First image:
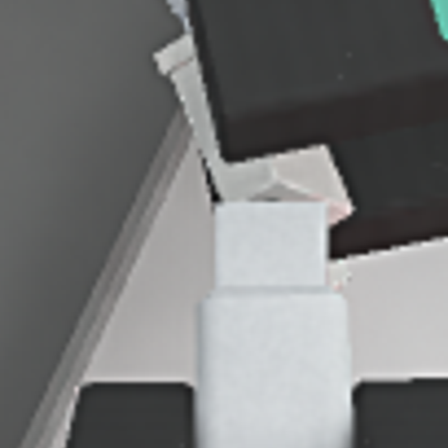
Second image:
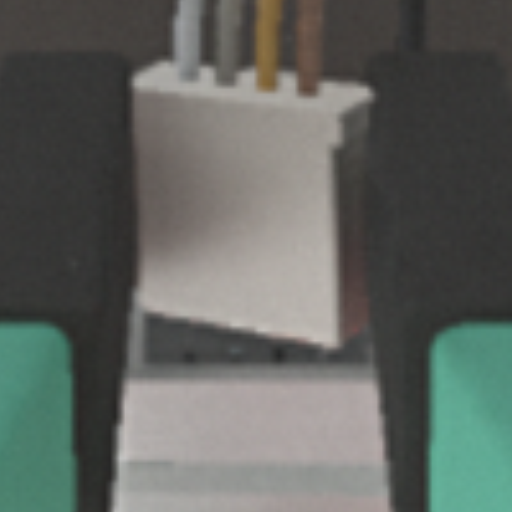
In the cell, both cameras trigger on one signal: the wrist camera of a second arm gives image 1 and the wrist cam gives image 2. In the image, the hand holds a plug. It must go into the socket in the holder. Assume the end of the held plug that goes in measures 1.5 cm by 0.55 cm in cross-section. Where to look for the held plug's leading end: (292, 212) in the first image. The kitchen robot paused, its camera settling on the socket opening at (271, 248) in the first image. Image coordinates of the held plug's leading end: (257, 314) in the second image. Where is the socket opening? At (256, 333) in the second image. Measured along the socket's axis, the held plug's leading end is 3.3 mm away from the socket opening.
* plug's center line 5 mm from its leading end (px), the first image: (271, 161)
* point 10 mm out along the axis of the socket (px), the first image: (269, 141)
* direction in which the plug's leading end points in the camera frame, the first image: [0.35, 0.84, -0.42]
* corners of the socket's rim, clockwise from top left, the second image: (143, 302), (369, 303), (374, 366), (140, 365)
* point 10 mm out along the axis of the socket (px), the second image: (255, 216)
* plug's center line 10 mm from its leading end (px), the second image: (250, 167)
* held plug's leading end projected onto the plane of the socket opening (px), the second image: (257, 353)
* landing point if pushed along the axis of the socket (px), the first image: (293, 248)
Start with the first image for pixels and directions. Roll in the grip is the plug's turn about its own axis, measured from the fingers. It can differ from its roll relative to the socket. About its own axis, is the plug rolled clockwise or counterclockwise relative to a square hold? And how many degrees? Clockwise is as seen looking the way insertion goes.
30° clockwise
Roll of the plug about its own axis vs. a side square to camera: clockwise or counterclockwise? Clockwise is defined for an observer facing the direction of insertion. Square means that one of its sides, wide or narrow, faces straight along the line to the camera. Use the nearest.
clockwise
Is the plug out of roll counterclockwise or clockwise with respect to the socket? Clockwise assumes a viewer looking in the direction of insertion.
clockwise
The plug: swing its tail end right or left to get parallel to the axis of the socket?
right
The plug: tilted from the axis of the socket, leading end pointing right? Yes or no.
yes
